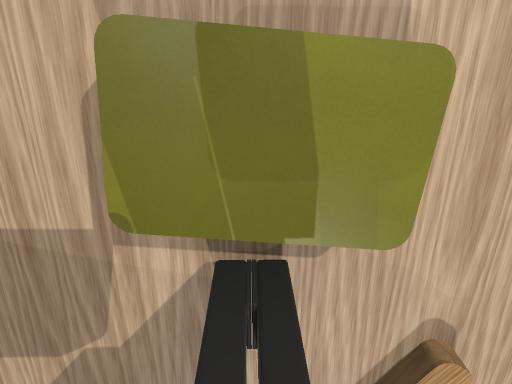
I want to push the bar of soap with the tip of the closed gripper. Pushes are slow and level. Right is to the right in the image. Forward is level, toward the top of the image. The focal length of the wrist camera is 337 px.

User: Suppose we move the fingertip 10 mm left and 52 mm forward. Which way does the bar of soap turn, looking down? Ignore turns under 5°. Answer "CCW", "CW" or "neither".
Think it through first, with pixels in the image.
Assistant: The push goes from [251, 279] to [218, 131].
In the image, it goes mostly up.
The center of mass is at [267, 137]. Projected to the push's height, it's at [266, 133].
The push's line passes left of the center of mass.
Pushing up, left of the center of mass, turns it clockwise.
Answer: CW

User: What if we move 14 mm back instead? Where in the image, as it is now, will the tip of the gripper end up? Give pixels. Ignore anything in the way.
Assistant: [251, 311]
